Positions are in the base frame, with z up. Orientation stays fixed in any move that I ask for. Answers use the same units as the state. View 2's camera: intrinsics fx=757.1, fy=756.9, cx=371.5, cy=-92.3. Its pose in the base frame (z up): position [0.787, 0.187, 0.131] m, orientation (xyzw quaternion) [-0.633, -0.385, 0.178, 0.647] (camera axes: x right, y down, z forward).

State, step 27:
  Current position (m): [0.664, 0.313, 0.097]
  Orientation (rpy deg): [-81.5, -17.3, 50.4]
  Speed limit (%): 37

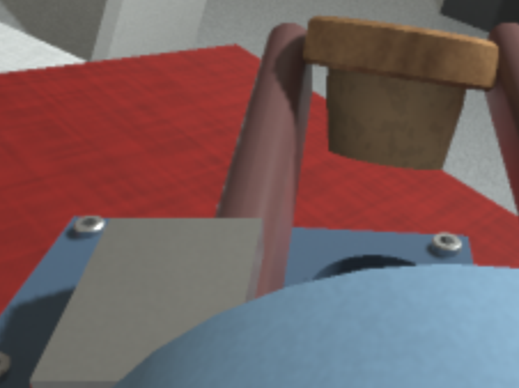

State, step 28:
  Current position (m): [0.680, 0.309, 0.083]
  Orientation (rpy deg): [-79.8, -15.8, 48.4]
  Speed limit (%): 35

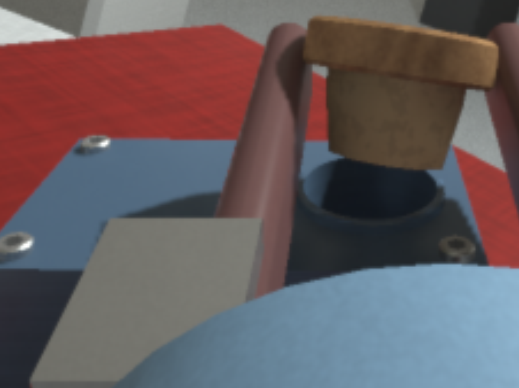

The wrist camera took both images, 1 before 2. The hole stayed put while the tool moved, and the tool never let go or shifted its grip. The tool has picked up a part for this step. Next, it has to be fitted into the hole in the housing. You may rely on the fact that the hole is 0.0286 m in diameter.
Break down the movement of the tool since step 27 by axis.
[0.016, -0.004, -0.014]
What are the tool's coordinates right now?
[0.680, 0.309, 0.083]
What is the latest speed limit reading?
35%
